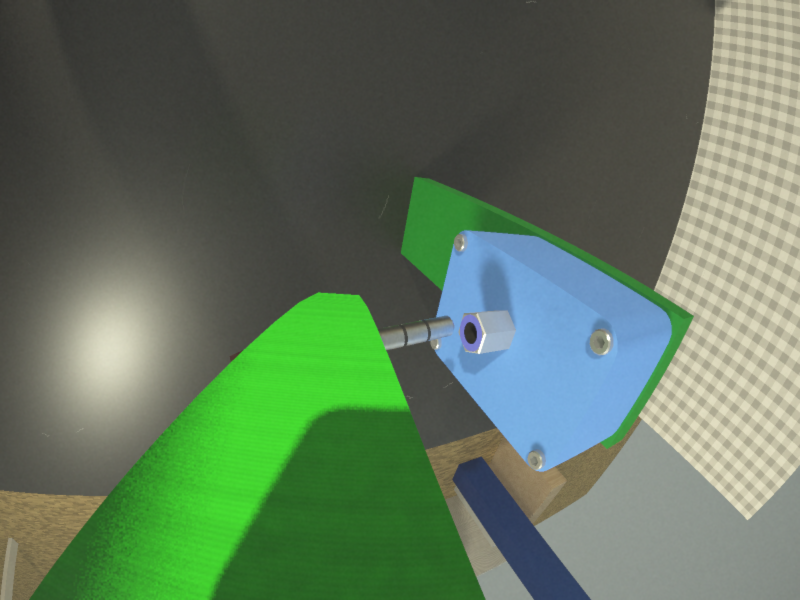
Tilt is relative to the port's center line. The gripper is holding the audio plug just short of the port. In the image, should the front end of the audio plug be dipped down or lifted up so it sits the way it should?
down
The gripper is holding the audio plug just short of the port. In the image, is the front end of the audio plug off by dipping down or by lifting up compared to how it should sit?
up
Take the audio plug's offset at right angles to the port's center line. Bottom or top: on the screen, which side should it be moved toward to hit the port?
bottom
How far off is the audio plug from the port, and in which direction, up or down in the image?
3.2 mm up
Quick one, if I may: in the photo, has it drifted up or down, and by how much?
Up, 3.2 mm
